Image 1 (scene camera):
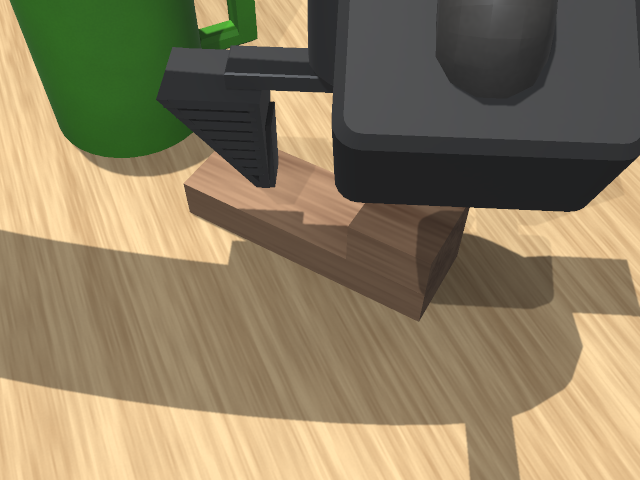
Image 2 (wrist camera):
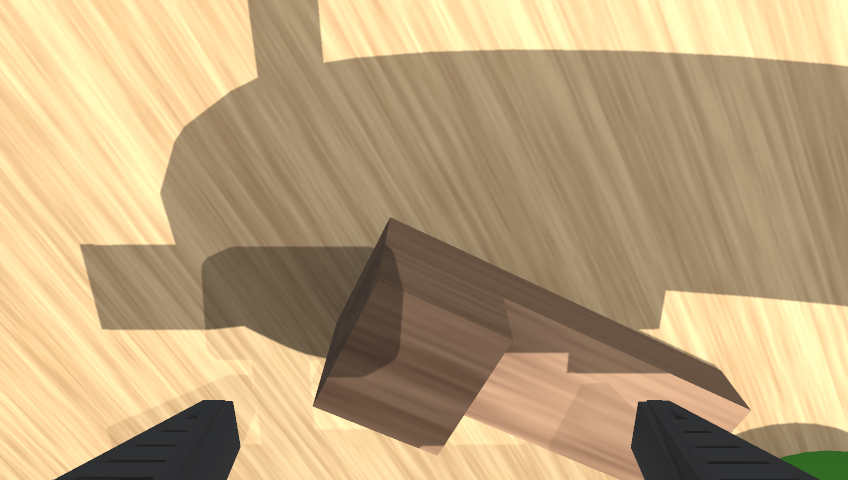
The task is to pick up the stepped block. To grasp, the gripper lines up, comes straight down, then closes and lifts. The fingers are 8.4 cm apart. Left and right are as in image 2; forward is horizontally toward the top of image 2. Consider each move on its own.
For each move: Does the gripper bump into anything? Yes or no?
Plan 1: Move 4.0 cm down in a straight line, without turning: Yes
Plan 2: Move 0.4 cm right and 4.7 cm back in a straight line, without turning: No
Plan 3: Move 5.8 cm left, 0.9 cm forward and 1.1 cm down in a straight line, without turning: Yes
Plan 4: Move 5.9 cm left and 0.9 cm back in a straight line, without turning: No
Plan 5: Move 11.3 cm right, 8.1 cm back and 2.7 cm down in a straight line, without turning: Yes
